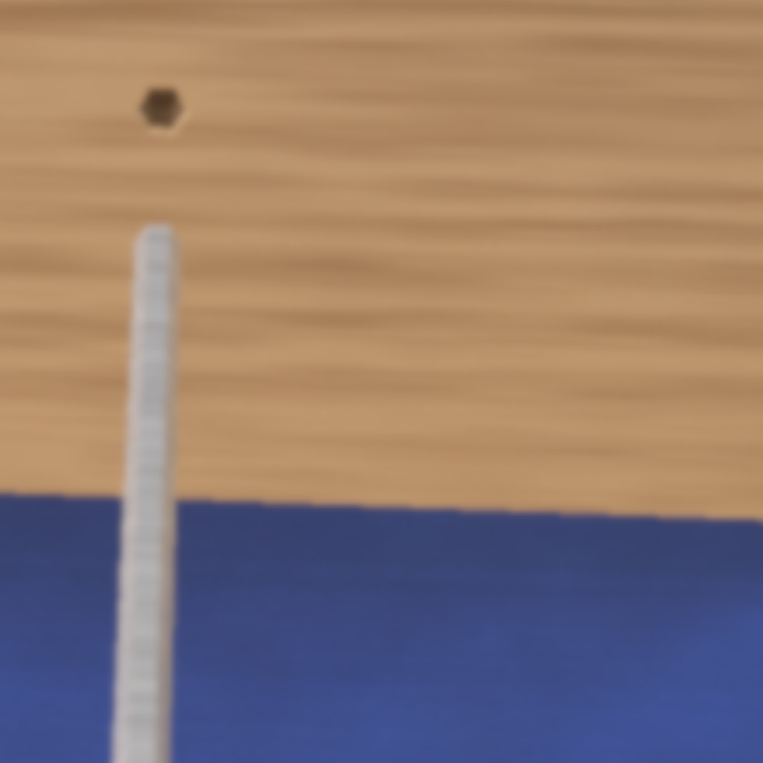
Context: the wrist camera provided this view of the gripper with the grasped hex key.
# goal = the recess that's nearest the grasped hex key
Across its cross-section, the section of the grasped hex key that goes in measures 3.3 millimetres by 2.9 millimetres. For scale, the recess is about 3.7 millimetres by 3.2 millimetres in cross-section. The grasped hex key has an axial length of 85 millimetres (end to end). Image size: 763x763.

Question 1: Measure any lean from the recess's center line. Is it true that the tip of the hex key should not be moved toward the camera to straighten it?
Yes

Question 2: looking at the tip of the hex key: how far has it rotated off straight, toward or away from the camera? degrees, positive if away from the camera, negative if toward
-3°
